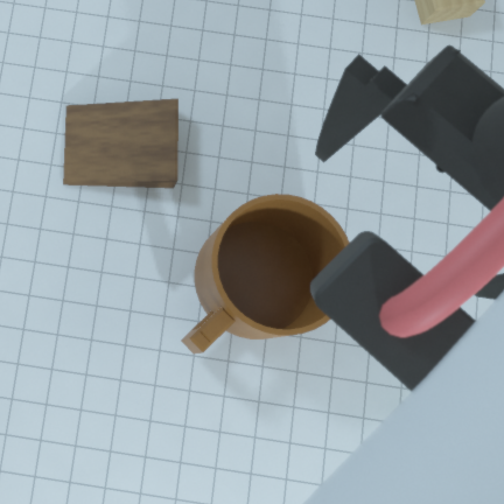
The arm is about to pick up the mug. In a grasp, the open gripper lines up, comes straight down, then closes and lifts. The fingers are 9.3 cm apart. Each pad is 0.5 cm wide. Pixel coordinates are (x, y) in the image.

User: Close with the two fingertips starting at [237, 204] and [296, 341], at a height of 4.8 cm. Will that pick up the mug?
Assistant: Yes
